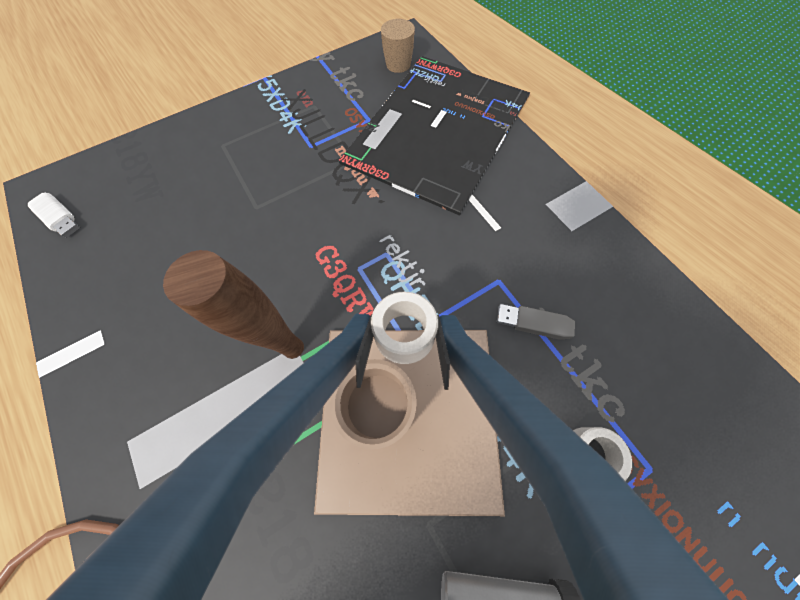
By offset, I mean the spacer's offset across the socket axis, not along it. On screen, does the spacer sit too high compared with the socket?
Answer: Yes
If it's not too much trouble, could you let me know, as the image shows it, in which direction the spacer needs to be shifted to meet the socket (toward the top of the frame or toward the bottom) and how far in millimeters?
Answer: Toward the bottom of the frame, 30 mm
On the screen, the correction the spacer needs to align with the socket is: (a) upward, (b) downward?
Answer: (b) downward
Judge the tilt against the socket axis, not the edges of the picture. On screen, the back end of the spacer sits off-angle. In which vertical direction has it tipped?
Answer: Up
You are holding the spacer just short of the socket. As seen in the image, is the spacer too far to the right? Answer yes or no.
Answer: Yes
